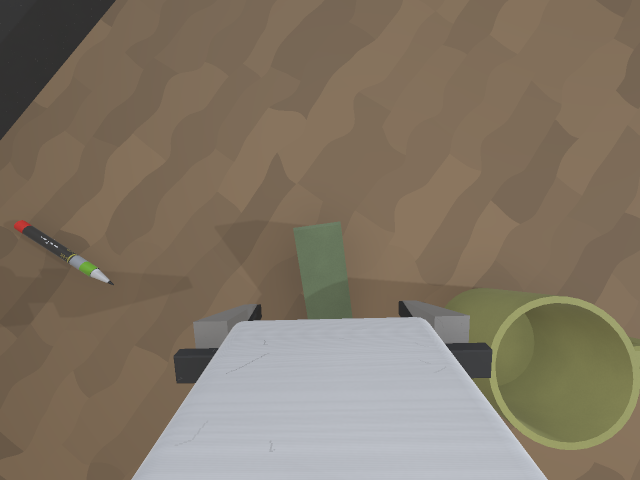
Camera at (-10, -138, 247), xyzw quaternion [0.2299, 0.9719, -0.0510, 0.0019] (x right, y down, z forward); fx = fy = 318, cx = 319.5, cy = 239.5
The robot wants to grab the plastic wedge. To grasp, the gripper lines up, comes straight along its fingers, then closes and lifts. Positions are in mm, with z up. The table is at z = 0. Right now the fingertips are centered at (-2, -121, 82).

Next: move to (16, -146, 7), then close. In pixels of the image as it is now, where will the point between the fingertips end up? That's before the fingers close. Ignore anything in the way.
(292, 277)

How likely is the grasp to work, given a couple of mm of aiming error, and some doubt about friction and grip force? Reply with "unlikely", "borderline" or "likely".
unlikely
